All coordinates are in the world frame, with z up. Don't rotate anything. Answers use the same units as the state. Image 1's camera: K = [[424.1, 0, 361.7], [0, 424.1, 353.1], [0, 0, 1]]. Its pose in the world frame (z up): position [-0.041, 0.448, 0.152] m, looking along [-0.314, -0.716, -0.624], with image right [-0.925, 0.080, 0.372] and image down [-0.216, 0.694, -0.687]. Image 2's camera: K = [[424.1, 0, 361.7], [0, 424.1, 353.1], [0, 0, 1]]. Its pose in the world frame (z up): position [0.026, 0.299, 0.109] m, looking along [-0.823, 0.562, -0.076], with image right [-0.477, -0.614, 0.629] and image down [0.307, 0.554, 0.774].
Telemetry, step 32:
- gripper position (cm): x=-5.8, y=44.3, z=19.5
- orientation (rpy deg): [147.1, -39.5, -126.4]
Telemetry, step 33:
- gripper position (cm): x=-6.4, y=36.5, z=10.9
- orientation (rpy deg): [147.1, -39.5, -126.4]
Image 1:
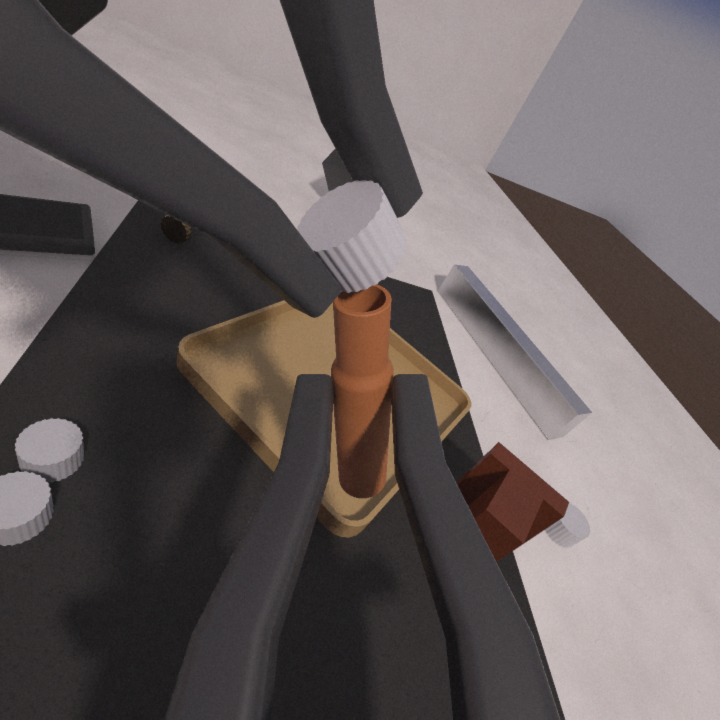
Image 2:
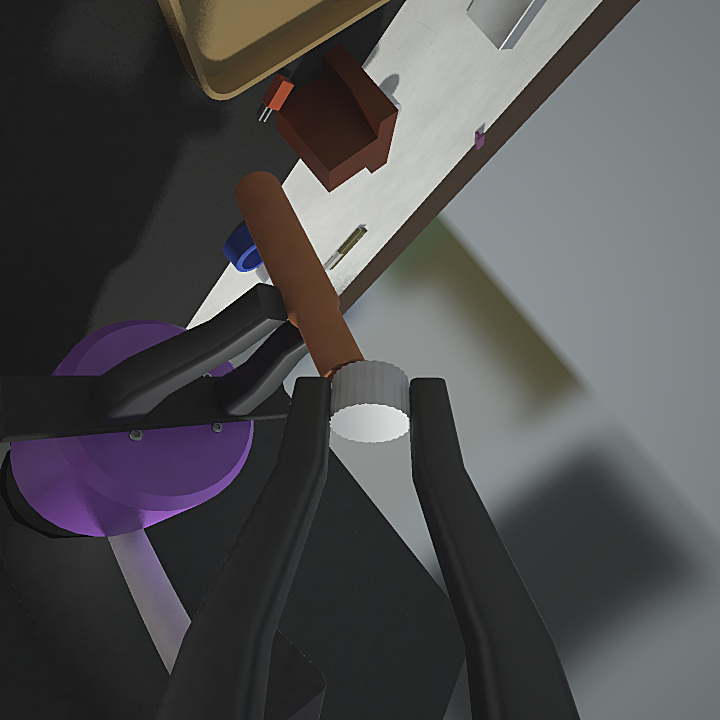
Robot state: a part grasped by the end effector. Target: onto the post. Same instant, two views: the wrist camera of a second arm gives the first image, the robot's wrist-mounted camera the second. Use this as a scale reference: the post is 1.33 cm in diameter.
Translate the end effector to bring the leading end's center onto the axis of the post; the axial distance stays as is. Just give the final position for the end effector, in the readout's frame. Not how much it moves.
x=-6.3, y=37.1, z=10.9
